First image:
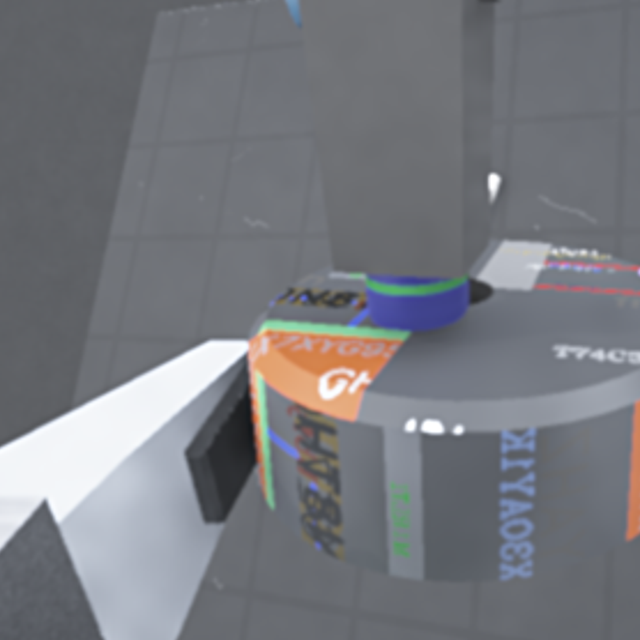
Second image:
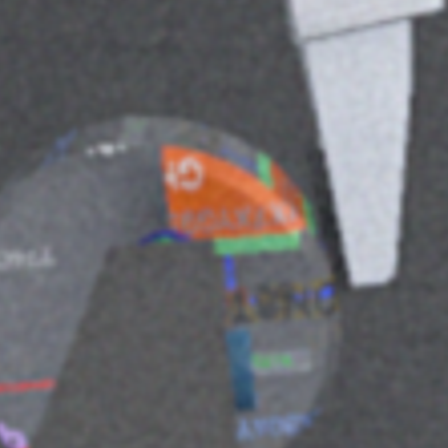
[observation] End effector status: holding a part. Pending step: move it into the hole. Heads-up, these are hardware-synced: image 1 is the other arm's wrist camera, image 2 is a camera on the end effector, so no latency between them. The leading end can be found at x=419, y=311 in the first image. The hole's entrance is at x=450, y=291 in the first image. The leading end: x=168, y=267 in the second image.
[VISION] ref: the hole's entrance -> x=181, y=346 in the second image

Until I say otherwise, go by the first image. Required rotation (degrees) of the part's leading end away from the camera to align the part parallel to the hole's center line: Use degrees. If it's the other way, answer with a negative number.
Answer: 0.4
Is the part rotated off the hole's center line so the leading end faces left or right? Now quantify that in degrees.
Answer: Right, 1.2°
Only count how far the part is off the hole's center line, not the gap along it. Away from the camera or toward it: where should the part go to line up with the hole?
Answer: Away from it
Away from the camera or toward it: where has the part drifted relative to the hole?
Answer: Toward it
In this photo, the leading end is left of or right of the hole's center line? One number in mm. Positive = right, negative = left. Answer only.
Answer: -3.4
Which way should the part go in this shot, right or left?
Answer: It should go right.
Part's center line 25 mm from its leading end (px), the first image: x=407, y=58
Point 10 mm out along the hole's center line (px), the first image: x=449, y=209
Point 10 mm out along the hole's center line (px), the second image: x=177, y=380
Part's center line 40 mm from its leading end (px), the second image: x=154, y=421
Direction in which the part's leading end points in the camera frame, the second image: [-0.06, -0.41, 0.91]
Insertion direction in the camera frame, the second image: [-0.04, -0.41, 0.91]
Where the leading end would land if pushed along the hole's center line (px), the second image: x=169, y=261
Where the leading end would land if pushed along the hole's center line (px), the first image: x=419, y=330
